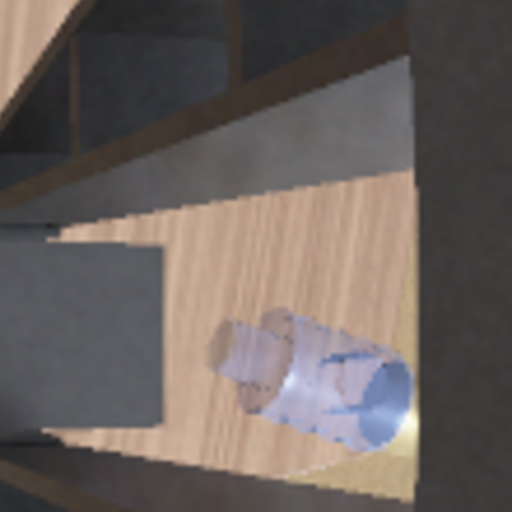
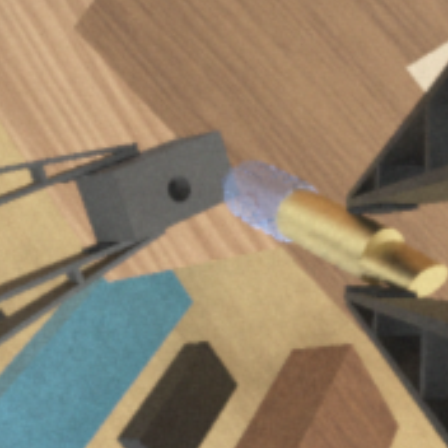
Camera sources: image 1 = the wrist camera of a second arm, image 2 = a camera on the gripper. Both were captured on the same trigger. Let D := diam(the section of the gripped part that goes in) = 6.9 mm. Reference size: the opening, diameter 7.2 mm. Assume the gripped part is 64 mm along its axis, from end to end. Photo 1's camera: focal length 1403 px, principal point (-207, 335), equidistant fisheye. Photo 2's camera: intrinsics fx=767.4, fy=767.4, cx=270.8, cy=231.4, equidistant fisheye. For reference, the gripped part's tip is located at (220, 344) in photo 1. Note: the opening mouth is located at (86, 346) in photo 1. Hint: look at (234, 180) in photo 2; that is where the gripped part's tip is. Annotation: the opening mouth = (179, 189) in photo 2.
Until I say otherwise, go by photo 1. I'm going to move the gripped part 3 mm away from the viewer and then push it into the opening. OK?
No. That move goes the wrong way. Swing the gripped part's rear end 17.4° toward the top of the picture and 8.7° away from the viewer, pivoting on its tip. Move the gripped part 3 mm toward the viewer. Then guide it straight in.
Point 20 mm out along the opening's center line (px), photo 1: (227, 345)
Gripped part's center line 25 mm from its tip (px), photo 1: (381, 402)
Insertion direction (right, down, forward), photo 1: [-0.95, 0.00, -0.32]
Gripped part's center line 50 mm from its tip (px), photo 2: (375, 253)
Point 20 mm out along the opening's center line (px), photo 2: (224, 185)
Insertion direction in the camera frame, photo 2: [-0.63, 0.00, 0.78]
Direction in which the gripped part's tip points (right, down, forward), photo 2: [-0.57, -0.33, 0.75]
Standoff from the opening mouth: 21 mm
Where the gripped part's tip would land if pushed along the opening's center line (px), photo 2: (187, 185)
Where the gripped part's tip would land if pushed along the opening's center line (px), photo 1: (74, 345)
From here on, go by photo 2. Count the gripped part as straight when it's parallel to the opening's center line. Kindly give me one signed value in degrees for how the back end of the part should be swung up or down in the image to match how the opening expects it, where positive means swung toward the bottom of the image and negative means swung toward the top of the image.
-19.0°
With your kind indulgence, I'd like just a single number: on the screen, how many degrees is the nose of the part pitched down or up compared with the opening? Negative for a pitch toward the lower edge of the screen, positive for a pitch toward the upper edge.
+19.0°
